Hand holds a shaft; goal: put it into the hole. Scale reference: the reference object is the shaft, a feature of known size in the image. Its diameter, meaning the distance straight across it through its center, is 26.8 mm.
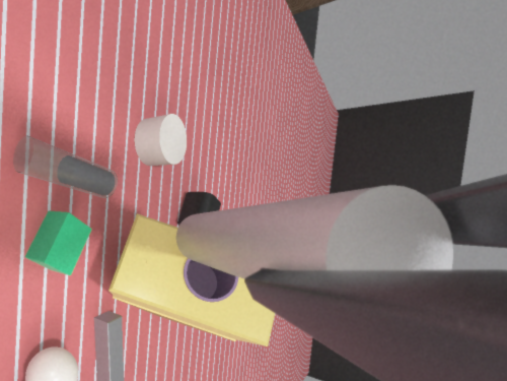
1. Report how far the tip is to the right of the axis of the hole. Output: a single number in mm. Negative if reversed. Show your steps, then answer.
Tip at x=199, y=237, hole at x=211, y=273
Gap along the axis ≈ 13.4 mm
Pushed straight in, it lands at x=194, y=243
Its miss has a component of 15.1 px to the left
Scale that way ≈ 1.65 px/mm
Offset = 15.1 / 1.65 = 9.2 mm
Answer: -9.2
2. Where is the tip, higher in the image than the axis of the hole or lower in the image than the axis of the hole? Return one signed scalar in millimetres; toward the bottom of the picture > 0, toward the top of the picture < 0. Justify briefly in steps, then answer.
Tip at x=199, y=237, hole at x=211, y=273
Gap along the axis ≈ 13.4 mm
Pushed straight in, it lands at x=194, y=243
Its miss has a component of 30.7 px toward the top of the picture
Scale that way ≈ 1.64 px/mm
Offset = 30.7 / 1.64 = 18.7 mm
Answer: -18.7
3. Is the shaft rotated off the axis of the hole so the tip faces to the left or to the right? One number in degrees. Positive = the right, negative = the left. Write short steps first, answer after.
Tip at x=199, y=237
50 mm back along its center line: x=237, y=241
If it were straight, that would be at x=224, y=206
The difference has a component of 11.8 px to the right
At about 2.44 px/mm, that's 11.8 / 2.44 = 4.8 mm
Its tail end leans asin(4.8 / 50) = 6° that way, so its tip points to the left
Answer: -6
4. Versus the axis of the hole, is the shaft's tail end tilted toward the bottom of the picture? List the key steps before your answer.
Tip at x=199, y=237
50 mm back along its center line: x=237, y=241
If it were straight, that would be at x=224, y=206
The difference has a component of 33.0 px toward the bottom of the picture
At about 2.36 px/mm, that's 33.0 / 2.36 = 14.0 mm
Its tail end leans asin(14.0 / 50) = 16° that way, so its tip points toward the top of the picture
Answer: Yes
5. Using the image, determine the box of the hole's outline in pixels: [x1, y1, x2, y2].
[186, 249, 235, 298]
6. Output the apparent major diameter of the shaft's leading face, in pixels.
47 px
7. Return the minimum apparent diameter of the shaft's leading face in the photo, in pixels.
45 px
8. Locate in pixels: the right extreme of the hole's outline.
x=235, y=273
